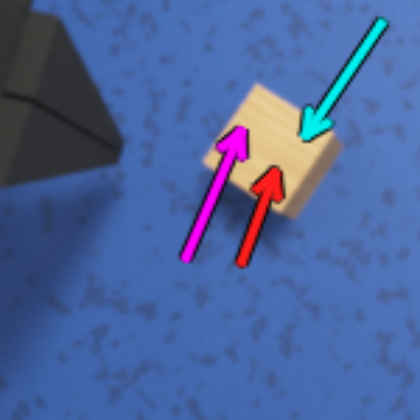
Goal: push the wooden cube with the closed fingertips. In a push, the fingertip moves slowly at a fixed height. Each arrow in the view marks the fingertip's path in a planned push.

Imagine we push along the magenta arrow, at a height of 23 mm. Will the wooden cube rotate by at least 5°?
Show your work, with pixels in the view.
The push goes from (186, 257) to (240, 131).
In the view, it goes mostly up.
The center of mass is at (276, 154).
The push's line passes left of the center of mass.
Pushing up, left of the center of mass, turns it clockwise.
Answer: Yes
